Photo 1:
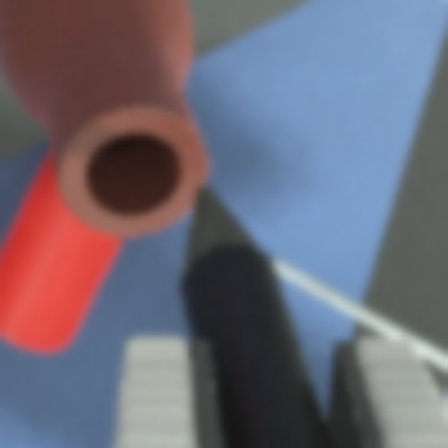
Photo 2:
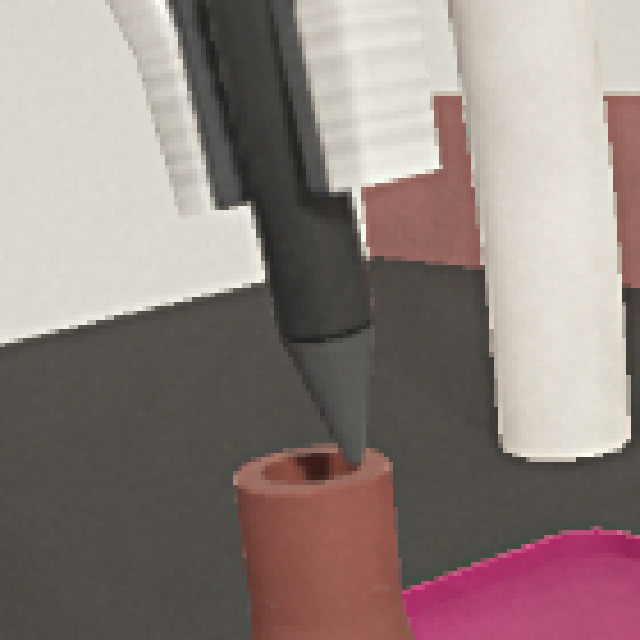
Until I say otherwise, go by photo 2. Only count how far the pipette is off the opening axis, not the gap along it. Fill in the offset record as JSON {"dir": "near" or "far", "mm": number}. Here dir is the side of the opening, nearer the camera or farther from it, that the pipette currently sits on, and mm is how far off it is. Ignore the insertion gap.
{"dir": "near", "mm": 7.2}

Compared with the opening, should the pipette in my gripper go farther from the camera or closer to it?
It should go farther from the camera.

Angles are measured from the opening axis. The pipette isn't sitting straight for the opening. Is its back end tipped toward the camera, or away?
Toward

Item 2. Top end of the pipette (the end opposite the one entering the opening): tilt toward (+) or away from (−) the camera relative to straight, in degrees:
3°

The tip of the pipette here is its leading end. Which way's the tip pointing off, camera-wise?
Away from the camera.

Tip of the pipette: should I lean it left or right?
Left.

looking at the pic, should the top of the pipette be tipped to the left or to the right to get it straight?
right

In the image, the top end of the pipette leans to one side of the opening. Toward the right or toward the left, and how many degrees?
Toward the left, 5°

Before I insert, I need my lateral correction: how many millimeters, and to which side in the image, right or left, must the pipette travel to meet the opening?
5.4 mm, left

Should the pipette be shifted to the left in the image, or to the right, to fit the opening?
It should be shifted to the left.
